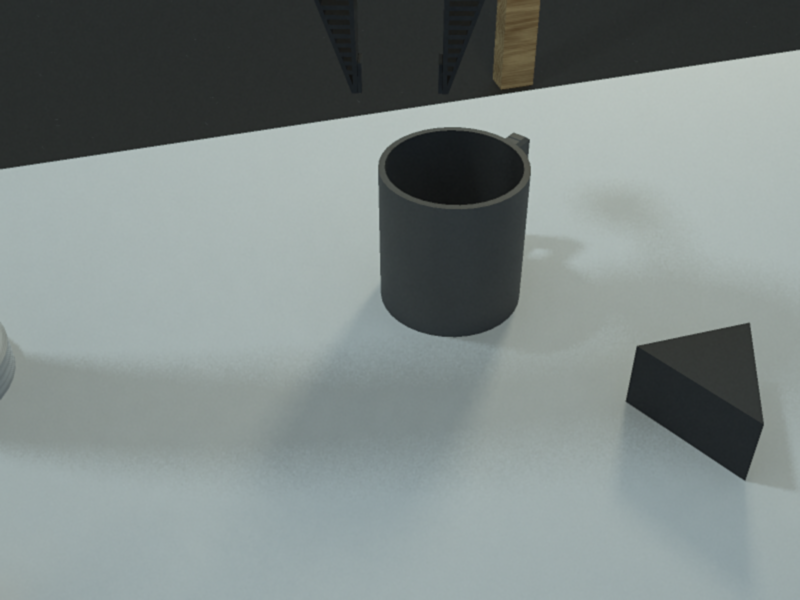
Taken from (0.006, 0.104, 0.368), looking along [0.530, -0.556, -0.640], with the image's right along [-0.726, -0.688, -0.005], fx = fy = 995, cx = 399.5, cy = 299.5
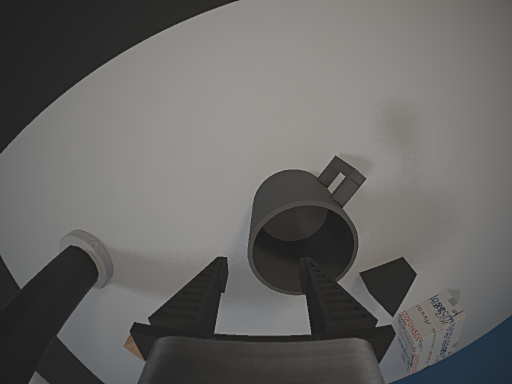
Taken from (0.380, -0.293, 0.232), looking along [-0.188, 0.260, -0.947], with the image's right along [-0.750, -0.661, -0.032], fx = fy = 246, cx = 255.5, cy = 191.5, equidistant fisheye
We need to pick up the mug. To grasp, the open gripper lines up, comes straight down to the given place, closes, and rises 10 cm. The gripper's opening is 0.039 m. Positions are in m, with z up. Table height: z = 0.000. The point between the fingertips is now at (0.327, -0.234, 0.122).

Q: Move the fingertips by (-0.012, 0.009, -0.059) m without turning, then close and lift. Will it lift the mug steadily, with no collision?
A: Yes.

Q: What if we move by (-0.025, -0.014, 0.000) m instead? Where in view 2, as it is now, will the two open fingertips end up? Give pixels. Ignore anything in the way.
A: (278, 274) and (345, 272)

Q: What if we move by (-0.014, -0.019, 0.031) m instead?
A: (272, 297) and (358, 292)

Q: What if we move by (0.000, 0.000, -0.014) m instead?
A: (231, 252) and (296, 252)

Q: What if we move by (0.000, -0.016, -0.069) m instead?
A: (252, 201) and (302, 201)
